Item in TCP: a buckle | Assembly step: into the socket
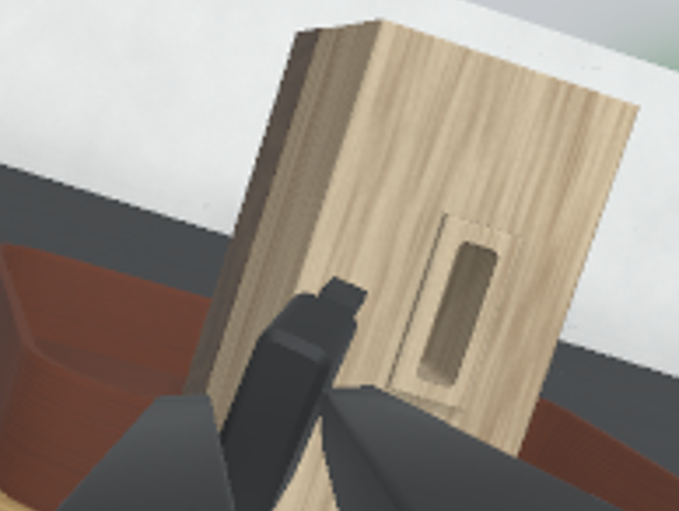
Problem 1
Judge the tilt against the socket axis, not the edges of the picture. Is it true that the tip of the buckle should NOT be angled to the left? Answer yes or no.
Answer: no

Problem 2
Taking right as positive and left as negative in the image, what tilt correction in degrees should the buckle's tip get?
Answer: -20°

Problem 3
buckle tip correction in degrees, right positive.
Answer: -20

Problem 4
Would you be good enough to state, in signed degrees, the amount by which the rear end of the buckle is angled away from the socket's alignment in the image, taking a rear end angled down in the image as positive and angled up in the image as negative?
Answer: +5°

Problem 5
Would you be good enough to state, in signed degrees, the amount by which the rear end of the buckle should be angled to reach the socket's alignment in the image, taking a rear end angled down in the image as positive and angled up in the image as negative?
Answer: -5°

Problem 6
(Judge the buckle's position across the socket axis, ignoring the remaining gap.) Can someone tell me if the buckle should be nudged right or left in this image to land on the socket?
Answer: It should be nudged right.

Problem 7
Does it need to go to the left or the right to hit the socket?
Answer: right

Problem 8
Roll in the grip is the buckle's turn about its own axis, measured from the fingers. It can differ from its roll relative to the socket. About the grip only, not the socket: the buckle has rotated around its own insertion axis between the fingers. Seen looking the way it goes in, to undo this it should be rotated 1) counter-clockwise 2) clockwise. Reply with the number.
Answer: 1

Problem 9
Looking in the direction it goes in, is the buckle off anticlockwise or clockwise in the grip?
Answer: clockwise

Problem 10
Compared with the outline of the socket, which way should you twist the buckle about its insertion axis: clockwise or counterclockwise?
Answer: Twist it counterclockwise.

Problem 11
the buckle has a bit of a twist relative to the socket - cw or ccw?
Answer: cw

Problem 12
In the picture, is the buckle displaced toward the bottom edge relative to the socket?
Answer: Yes
